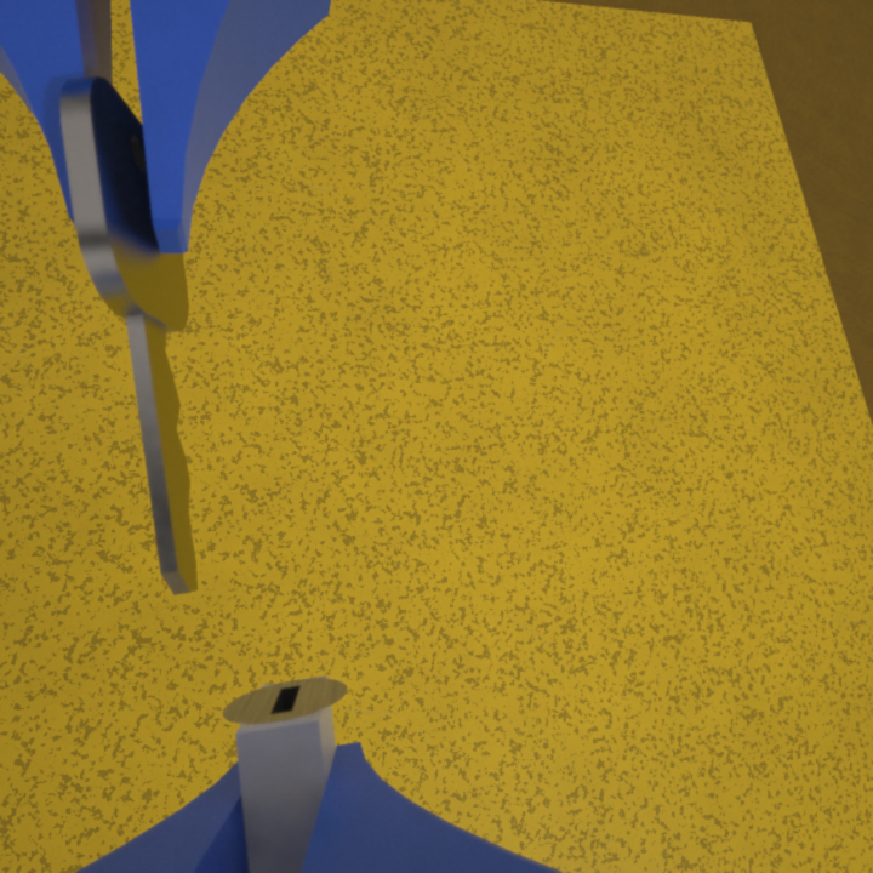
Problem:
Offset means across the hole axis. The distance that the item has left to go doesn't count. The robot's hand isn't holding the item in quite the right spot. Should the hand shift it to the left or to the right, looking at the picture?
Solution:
It should shift it to the right.
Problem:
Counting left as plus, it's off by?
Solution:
9.9 mm
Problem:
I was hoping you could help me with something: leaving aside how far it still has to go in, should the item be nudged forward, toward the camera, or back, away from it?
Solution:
back
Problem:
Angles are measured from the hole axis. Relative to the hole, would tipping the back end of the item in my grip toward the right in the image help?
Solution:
Yes
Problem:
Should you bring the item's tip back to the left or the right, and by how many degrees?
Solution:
The left, 2.1°
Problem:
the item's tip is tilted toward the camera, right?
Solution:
no
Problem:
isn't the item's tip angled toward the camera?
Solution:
no
